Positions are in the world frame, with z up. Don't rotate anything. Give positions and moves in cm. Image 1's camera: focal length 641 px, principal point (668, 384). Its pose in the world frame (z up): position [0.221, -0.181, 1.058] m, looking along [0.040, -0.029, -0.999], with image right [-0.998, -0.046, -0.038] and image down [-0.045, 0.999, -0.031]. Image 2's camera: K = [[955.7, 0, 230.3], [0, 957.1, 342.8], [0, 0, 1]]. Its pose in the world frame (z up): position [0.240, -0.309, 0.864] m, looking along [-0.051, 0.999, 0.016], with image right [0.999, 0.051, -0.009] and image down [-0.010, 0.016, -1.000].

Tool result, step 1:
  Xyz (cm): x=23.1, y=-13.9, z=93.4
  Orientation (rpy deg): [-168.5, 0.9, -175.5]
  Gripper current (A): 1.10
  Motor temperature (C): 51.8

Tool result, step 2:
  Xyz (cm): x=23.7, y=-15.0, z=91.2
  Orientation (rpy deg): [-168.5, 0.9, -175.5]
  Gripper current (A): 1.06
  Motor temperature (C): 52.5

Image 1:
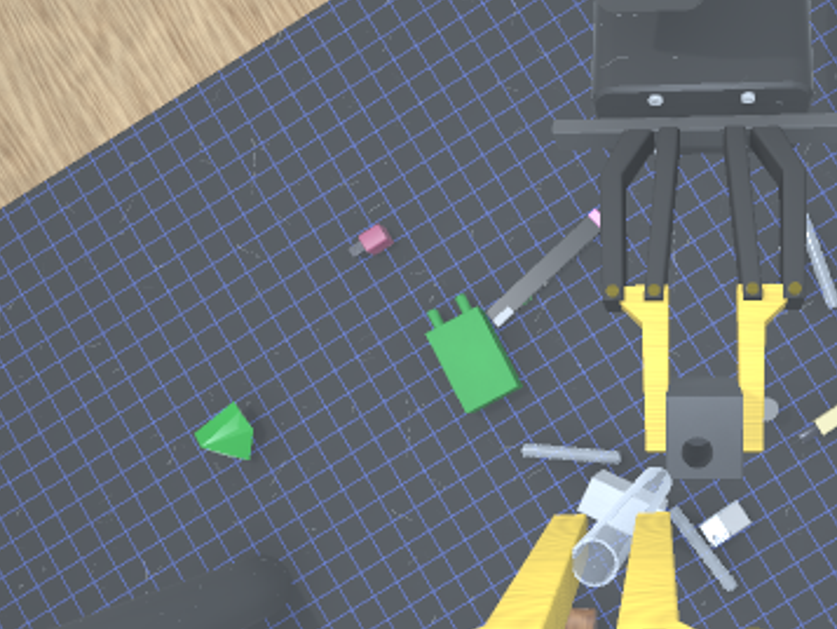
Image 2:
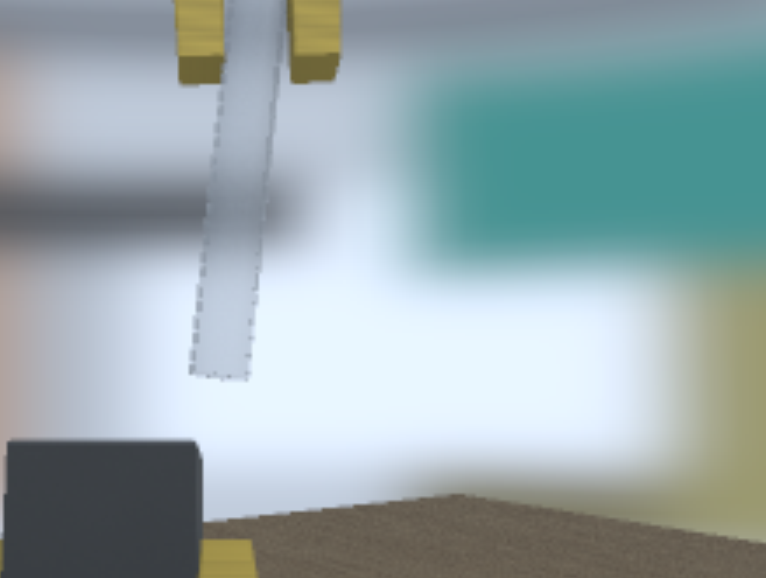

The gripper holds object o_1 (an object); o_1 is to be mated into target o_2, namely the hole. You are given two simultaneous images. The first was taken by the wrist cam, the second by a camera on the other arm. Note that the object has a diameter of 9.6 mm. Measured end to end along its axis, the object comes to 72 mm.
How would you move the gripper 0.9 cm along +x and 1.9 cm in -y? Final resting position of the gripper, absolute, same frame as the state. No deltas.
x=24.6, y=-16.9, z=91.2

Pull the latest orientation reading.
[-168.5, 0.9, -175.5]

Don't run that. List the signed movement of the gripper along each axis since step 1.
x=0.6, y=-1.1, z=-2.2
